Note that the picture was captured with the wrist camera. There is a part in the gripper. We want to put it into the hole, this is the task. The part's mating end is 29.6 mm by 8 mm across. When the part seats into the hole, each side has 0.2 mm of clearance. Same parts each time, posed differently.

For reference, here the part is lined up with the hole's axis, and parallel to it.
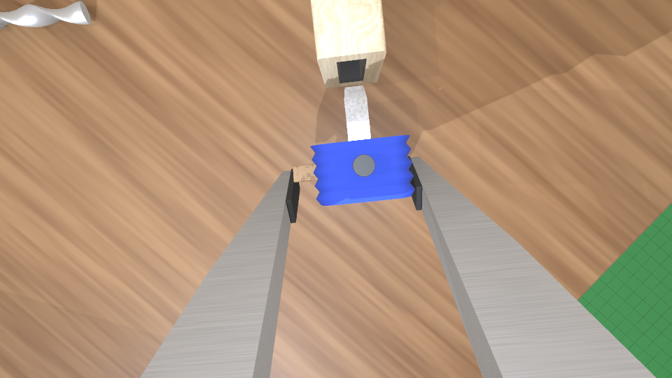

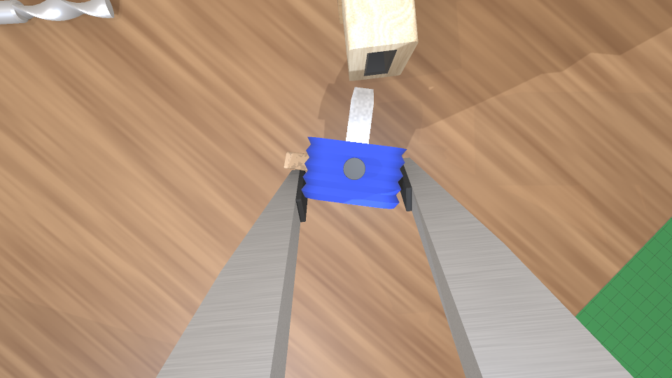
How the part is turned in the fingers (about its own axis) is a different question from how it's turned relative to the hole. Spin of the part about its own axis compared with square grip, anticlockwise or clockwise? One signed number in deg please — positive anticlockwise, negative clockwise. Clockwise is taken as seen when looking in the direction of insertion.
0
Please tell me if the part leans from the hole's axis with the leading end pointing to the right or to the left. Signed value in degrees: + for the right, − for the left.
13
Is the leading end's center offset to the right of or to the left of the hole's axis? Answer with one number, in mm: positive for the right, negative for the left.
-7
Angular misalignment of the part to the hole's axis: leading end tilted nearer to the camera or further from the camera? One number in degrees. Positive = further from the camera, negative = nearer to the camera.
0
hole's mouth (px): (378, 64)
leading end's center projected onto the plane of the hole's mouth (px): (359, 65)
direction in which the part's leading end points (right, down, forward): [0.12, -0.99, -0.09]

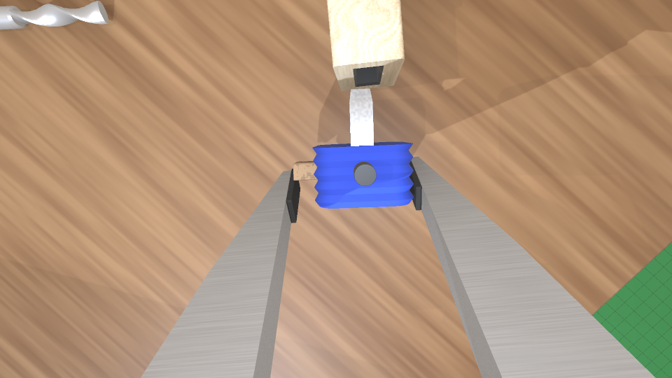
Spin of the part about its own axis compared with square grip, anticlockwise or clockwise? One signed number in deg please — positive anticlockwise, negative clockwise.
0
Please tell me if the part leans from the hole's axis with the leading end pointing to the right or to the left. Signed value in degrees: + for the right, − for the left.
3
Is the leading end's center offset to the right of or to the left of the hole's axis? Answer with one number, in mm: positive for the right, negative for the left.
-4
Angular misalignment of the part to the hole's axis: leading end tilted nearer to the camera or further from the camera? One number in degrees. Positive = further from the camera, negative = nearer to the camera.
-3
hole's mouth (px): (367, 77)
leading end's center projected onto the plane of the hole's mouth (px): (358, 78)
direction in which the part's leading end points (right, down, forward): [-0.04, -0.99, -0.15]

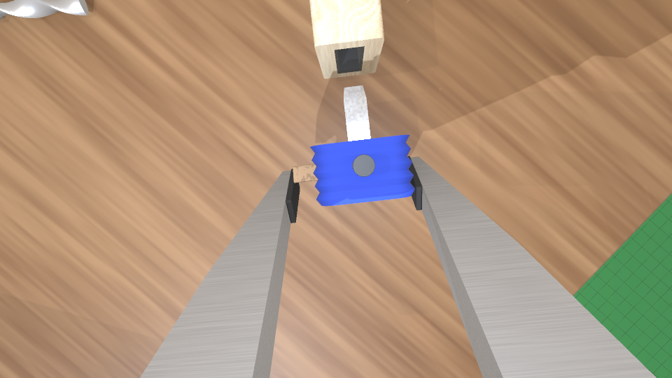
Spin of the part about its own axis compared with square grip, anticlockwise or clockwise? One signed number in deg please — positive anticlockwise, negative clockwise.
0
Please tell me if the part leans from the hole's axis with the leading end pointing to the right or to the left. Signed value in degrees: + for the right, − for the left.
0
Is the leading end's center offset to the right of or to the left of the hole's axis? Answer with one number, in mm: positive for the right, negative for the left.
0
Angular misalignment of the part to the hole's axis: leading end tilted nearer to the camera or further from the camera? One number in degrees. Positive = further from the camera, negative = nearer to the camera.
0
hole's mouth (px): (349, 61)
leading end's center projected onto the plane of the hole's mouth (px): (349, 61)
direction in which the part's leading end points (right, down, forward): [-0.11, -0.99, -0.06]
